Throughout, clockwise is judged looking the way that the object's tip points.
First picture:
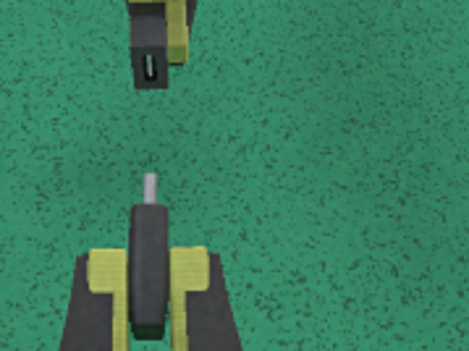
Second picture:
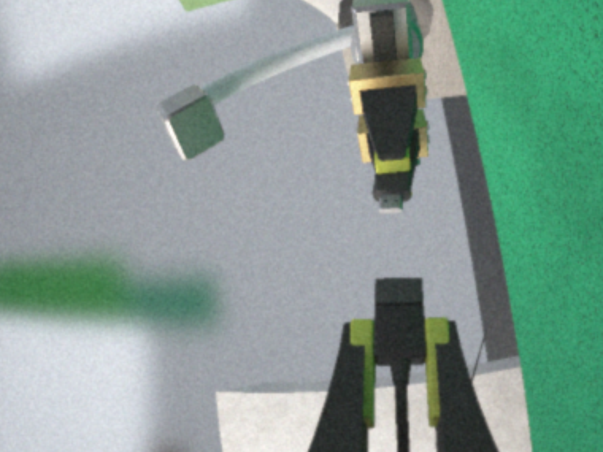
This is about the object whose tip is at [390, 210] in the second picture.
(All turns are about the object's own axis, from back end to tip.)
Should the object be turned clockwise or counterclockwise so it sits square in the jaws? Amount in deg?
0°
